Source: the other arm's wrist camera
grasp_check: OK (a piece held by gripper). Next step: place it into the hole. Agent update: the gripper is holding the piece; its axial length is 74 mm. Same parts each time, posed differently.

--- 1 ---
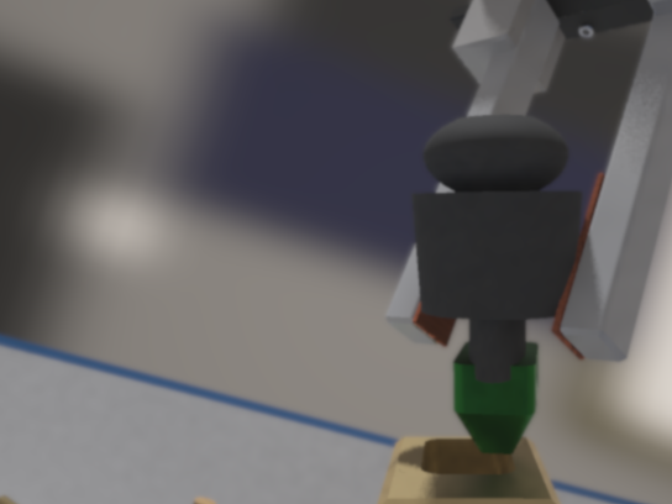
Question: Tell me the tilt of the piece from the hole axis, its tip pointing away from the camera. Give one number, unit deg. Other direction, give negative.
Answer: 4
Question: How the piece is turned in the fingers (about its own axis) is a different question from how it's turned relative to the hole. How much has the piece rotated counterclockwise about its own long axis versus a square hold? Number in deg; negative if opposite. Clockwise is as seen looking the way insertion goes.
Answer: 31
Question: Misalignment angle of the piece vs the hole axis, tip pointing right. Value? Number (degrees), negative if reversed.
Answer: 0
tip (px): (498, 445)
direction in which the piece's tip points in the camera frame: [0.01, 1.00, 0.09]

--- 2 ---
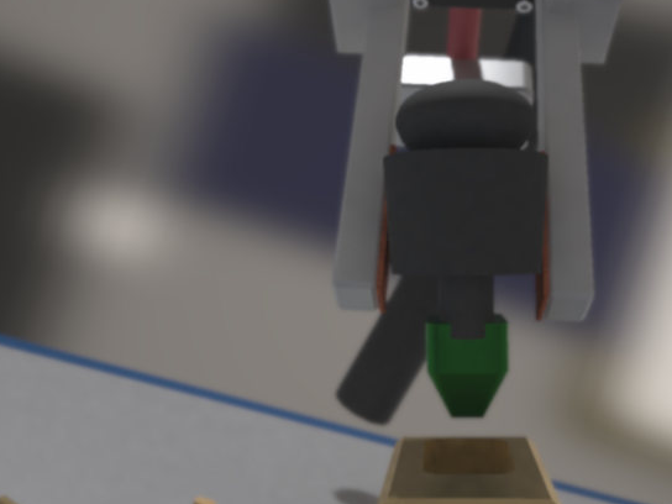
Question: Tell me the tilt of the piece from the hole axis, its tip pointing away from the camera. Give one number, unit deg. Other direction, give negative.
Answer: 0
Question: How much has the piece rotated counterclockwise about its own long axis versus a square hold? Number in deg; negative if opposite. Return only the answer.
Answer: 0
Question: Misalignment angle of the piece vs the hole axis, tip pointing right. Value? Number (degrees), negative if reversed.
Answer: 0
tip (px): (466, 412)
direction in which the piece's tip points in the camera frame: [0.01, 1.00, 0.02]
